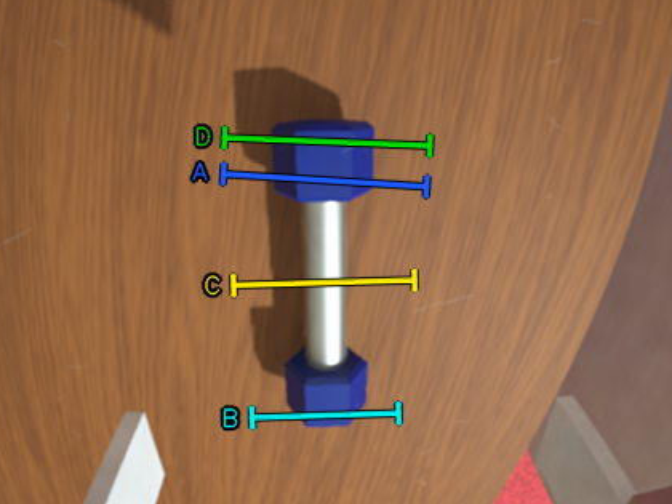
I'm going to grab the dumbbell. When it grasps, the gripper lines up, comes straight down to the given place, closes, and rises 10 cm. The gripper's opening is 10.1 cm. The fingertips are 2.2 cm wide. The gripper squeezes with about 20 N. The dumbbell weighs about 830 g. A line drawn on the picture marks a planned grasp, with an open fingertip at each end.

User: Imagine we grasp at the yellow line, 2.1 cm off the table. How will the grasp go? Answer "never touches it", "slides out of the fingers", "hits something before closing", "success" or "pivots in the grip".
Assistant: success
